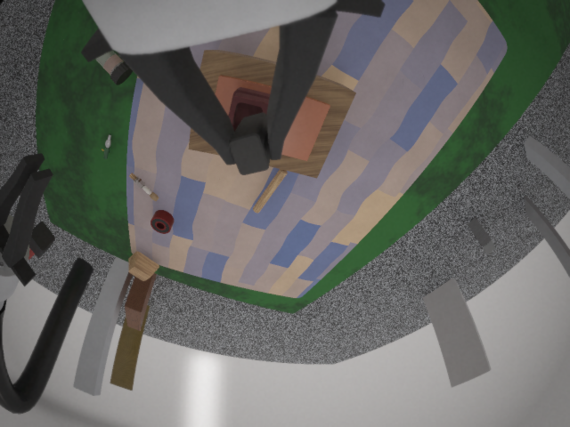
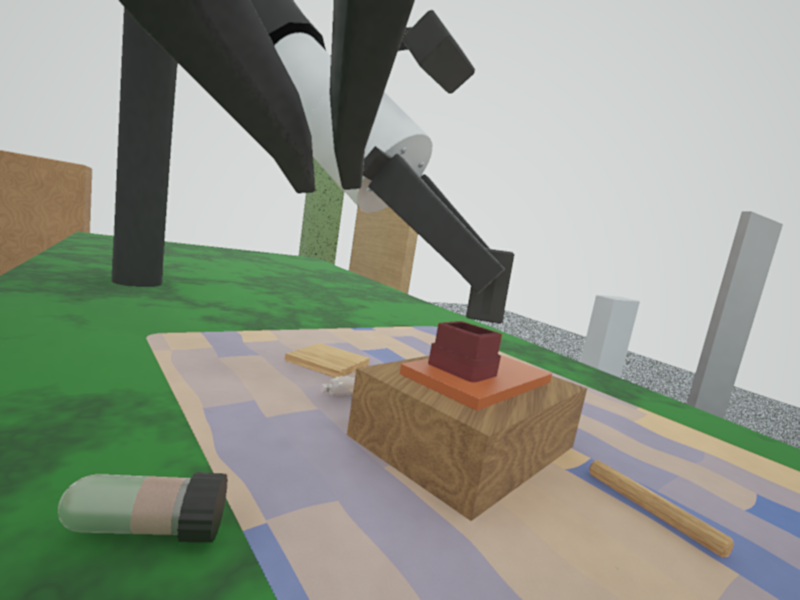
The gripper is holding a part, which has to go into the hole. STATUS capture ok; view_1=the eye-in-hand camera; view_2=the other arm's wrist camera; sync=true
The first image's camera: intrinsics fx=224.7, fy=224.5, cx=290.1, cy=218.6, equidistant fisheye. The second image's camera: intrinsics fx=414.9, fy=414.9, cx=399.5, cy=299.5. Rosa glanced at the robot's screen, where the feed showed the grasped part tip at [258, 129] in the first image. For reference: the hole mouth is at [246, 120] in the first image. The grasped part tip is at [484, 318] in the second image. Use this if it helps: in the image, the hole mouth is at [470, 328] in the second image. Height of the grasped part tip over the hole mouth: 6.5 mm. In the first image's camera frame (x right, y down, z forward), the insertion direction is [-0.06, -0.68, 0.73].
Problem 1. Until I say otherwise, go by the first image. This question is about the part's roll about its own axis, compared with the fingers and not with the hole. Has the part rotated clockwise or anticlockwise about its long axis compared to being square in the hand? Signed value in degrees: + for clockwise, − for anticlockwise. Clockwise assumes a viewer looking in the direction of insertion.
-11

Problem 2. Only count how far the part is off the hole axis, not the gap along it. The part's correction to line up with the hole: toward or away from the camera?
Toward

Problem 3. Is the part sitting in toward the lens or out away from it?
out

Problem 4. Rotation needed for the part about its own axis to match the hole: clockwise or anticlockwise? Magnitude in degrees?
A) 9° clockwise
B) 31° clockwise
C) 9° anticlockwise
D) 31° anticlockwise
B

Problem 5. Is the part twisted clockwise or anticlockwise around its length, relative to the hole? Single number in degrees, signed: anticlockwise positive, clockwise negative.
31

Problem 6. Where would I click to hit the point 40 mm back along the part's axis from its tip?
[249, 152]

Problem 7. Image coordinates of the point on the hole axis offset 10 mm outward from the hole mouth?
[244, 124]

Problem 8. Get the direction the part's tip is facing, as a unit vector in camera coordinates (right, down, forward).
[-0.01, -0.67, 0.74]

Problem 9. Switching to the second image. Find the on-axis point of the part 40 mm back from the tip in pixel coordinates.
[494, 257]

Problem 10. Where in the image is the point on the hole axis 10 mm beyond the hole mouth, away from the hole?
[473, 313]

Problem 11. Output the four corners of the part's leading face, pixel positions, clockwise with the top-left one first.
[468, 313], [500, 318], [501, 324], [466, 318]

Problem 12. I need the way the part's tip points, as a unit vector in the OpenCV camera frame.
[-0.12, 0.97, 0.20]

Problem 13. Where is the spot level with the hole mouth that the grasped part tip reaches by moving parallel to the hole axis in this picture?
[482, 328]

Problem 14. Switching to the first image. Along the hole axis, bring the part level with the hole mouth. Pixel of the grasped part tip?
[258, 126]
